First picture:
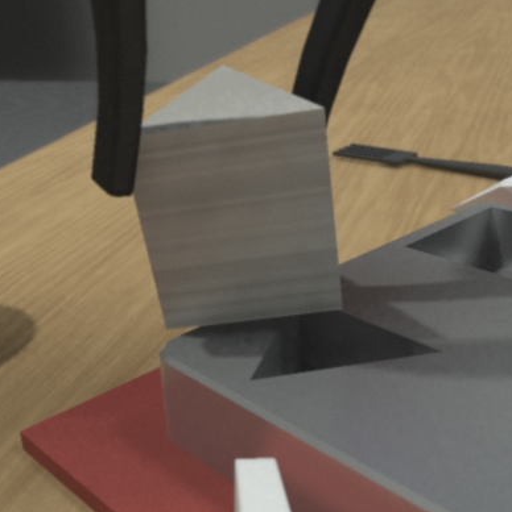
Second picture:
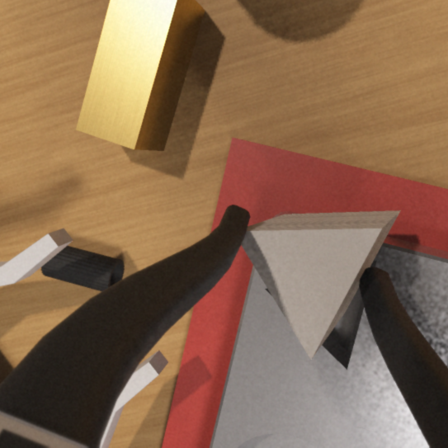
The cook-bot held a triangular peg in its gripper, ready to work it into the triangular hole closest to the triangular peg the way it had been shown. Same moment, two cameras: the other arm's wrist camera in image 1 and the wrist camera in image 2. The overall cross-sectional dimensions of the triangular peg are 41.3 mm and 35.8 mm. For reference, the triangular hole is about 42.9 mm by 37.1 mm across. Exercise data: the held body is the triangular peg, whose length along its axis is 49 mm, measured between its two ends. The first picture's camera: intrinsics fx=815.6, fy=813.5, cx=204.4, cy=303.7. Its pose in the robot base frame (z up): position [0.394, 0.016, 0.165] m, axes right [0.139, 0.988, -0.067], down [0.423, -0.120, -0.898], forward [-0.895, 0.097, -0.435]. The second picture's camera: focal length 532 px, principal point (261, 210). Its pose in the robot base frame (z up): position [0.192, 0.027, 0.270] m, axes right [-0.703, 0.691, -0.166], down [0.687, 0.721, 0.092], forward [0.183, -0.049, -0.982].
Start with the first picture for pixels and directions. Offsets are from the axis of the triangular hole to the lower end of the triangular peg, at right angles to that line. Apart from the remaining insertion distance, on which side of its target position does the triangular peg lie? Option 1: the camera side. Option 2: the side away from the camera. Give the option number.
2
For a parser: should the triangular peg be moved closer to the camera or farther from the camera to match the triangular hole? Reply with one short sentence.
It should be moved closer to the camera.
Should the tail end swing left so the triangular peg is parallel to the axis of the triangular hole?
no
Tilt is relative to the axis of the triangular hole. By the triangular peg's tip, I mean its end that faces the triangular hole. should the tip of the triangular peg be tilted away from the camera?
no
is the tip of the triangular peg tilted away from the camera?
yes
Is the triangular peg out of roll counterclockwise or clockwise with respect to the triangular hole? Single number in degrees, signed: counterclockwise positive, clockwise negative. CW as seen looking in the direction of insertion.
-13
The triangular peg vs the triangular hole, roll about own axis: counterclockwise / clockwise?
clockwise
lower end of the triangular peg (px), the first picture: (252, 291)
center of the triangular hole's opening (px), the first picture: (329, 339)
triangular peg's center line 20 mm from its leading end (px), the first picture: (240, 220)
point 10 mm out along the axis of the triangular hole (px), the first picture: (329, 299)
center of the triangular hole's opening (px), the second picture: (328, 306)
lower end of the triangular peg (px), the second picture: (342, 245)
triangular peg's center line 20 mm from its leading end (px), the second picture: (329, 255)
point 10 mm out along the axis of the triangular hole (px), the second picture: (327, 314)
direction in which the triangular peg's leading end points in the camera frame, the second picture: [0.34, -0.09, 0.94]
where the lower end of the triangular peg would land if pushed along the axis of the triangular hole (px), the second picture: (342, 243)
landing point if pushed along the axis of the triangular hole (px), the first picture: (253, 309)
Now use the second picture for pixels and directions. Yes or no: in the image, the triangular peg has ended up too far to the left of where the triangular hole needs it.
No
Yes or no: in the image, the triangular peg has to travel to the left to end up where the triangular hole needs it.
Yes
